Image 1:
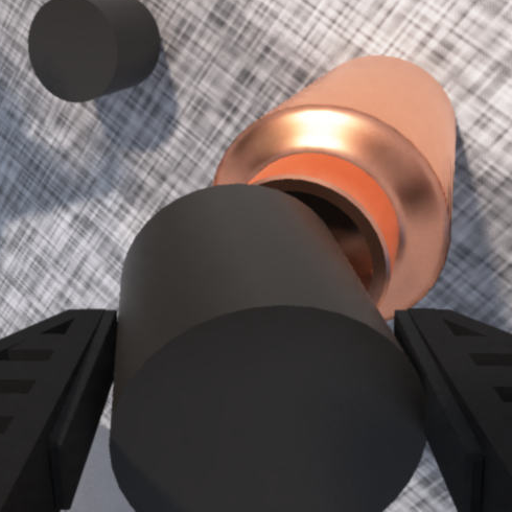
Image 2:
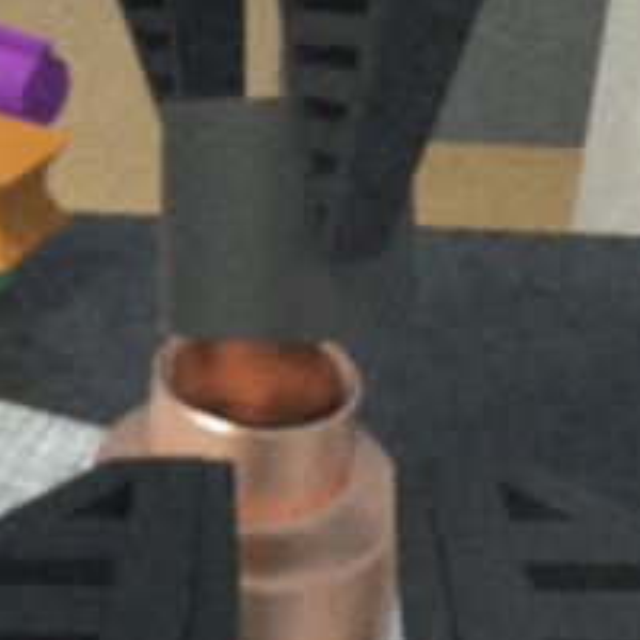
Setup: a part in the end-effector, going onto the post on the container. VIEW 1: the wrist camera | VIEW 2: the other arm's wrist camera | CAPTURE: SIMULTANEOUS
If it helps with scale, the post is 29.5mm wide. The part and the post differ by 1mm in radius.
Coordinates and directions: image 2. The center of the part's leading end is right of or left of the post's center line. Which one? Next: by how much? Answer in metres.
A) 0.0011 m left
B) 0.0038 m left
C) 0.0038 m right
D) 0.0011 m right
C
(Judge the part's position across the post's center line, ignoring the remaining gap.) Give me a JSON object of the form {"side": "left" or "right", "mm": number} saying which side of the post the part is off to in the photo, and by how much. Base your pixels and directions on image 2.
{"side": "right", "mm": 3.8}
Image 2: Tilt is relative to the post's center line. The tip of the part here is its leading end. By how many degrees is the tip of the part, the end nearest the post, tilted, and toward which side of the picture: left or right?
6° to the right
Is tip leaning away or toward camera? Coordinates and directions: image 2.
toward
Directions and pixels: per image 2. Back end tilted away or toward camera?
away
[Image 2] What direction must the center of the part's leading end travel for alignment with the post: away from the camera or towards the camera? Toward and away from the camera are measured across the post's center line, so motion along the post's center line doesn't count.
away
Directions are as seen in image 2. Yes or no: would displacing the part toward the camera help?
No
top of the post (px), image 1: (296, 260)
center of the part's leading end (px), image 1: (231, 284)
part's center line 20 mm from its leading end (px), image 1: (253, 374)
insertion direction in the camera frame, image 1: [0.43, -0.22, 0.88]
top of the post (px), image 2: (256, 370)
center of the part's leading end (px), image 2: (287, 333)
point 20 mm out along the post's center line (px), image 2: (267, 245)
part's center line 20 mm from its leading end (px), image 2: (285, 183)
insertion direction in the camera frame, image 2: [-0.04, 0.94, 0.34]
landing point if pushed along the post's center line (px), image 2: (281, 400)
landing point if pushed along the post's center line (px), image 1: (253, 257)
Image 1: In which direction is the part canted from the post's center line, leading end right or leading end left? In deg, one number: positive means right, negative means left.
-28
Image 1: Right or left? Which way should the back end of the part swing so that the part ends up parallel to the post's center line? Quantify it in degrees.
left, 28 degrees
